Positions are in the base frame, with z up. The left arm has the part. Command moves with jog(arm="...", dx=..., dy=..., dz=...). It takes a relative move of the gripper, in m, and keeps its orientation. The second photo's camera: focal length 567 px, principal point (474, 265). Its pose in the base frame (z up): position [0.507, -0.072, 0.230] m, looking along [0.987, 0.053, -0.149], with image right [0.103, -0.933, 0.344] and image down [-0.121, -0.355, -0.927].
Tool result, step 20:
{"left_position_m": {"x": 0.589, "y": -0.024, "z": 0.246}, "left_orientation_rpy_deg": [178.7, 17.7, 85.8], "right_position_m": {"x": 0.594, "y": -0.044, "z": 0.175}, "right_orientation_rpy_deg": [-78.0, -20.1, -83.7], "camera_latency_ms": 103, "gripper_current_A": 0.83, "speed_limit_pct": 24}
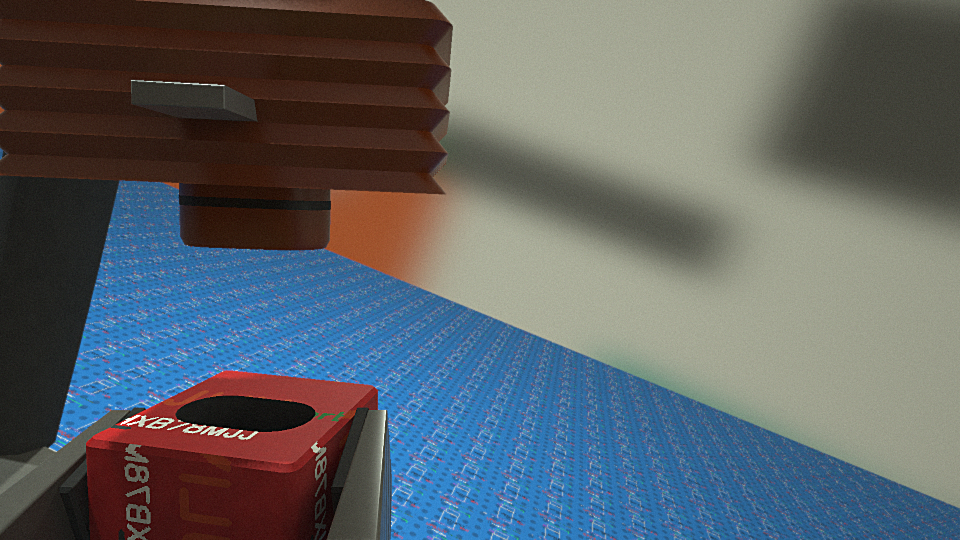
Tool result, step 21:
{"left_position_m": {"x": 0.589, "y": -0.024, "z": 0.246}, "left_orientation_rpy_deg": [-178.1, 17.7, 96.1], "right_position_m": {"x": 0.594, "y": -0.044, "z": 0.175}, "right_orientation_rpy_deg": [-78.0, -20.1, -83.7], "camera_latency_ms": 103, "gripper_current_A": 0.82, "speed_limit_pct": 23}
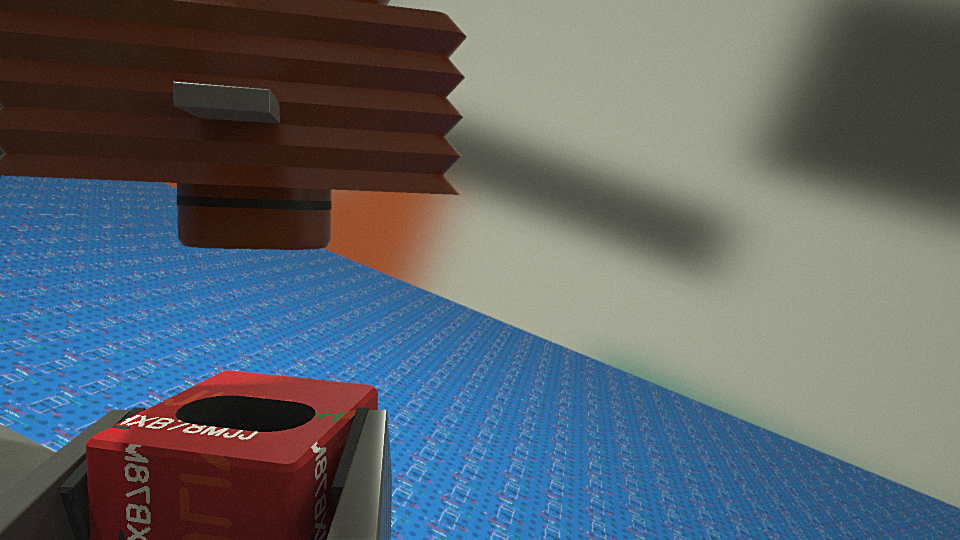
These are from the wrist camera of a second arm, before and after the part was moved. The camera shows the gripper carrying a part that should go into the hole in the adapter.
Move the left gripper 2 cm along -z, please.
jog(arm="left", dx=0.000, dy=0.000, dz=-0.020)
